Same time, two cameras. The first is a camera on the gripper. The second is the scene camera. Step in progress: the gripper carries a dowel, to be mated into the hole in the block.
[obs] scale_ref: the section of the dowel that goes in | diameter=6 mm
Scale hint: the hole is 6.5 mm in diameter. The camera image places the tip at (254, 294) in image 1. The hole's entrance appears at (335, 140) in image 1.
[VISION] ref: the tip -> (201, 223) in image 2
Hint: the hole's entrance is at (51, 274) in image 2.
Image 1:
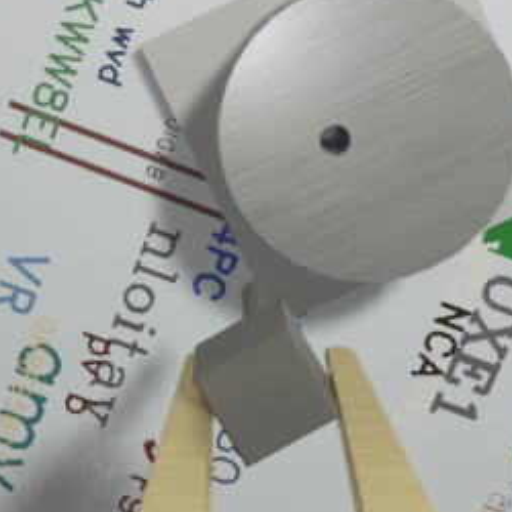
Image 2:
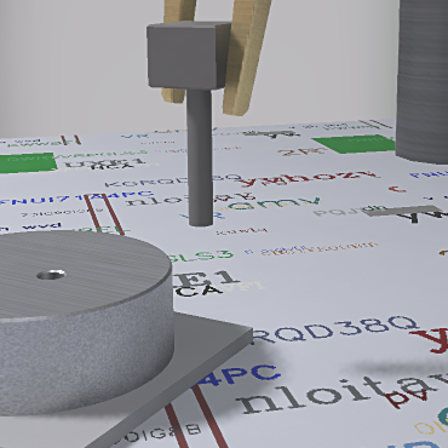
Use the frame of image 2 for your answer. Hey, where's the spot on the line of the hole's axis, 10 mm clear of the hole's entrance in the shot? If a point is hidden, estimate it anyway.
(48, 235)

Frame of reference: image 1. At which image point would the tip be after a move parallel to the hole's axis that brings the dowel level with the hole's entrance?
(252, 276)

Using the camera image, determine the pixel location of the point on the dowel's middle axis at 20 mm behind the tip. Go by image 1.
(259, 330)

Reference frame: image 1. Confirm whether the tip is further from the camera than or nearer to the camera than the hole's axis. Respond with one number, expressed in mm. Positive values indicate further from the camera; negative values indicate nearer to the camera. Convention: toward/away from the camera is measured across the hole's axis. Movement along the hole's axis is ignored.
23.4

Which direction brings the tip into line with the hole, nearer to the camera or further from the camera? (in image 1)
nearer

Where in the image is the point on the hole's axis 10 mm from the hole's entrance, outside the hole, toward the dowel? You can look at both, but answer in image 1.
(341, 148)

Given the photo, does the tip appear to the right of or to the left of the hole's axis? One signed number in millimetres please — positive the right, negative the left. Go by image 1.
-27.9

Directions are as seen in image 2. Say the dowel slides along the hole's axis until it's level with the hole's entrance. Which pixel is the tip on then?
(201, 269)

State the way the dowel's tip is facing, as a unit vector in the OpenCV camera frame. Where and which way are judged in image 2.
[0.01, 0.97, 0.24]

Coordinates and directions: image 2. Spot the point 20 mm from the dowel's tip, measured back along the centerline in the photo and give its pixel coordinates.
(199, 142)
